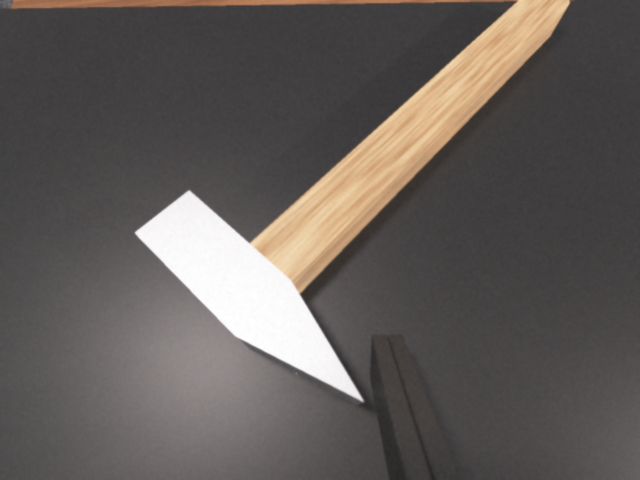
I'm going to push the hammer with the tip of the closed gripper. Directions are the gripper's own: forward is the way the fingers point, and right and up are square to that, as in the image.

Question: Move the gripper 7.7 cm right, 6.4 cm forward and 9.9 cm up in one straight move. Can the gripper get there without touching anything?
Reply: Yes

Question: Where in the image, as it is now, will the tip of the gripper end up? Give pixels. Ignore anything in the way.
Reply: [580, 18]
